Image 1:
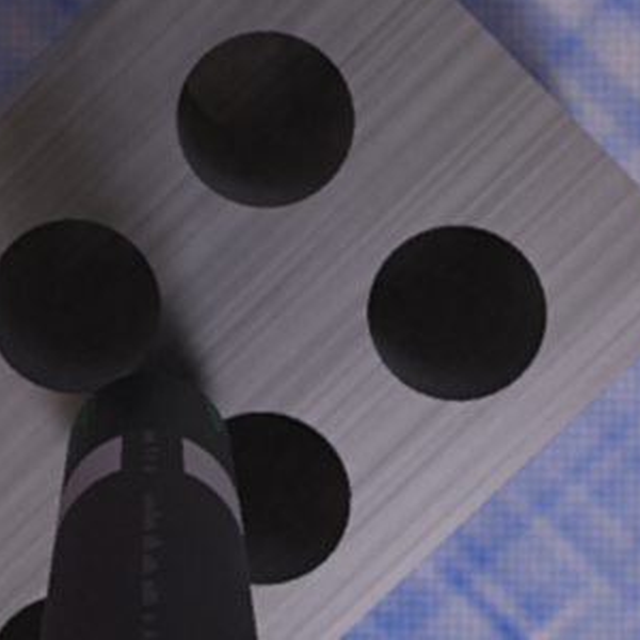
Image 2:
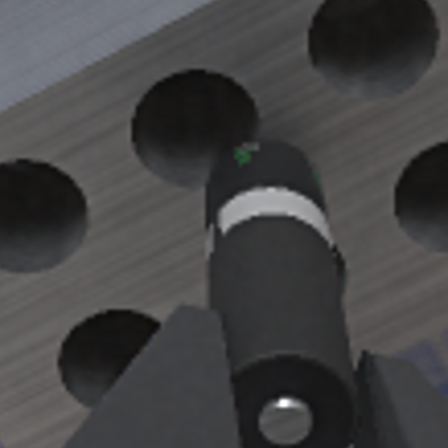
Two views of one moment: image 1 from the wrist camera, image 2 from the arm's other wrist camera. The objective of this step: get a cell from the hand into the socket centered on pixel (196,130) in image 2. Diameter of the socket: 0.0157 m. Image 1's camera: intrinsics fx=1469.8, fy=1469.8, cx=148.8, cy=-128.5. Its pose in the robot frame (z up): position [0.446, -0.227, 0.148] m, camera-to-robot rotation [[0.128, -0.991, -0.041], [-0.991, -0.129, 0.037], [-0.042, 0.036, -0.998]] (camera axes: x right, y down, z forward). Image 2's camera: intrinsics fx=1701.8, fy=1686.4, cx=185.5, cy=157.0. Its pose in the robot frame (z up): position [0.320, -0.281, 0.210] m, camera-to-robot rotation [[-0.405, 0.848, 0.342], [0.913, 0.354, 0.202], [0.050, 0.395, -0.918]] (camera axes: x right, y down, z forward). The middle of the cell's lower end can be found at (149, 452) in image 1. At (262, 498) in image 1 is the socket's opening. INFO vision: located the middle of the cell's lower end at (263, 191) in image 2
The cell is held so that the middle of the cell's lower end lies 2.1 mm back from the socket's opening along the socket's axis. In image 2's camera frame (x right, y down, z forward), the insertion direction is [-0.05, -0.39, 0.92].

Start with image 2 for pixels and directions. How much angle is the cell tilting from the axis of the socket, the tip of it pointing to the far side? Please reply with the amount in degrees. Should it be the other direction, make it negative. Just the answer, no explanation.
-1

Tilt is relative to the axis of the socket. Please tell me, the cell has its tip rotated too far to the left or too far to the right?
Too far to the right.

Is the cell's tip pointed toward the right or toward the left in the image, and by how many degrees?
Toward the right, 3°

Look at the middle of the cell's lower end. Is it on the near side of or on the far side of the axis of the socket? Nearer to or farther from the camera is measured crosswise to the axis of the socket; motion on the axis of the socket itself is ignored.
Far side

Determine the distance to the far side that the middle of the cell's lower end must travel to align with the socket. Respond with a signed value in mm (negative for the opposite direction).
-9
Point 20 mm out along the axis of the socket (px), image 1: (271, 621)
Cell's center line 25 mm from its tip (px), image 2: (273, 290)
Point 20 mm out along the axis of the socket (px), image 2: (206, 198)
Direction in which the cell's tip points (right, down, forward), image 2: [0.00, -0.42, 0.91]
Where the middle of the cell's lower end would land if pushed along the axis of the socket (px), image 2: (262, 184)
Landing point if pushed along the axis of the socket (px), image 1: (150, 442)
